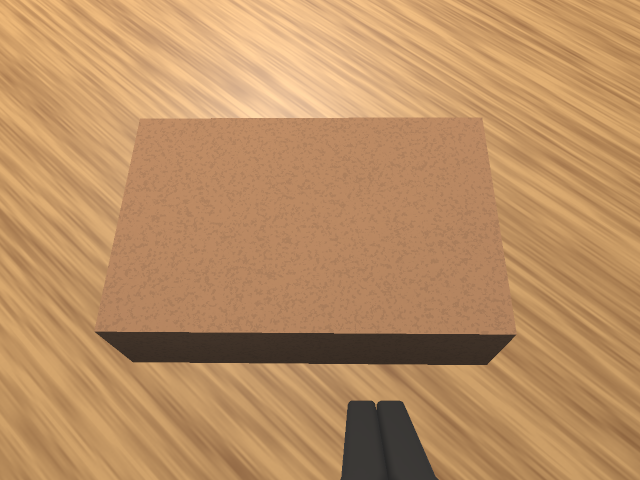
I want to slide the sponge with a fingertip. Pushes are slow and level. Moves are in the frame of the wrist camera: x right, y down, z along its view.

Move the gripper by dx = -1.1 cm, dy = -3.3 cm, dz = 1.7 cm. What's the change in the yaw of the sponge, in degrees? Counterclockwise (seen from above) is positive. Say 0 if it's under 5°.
0
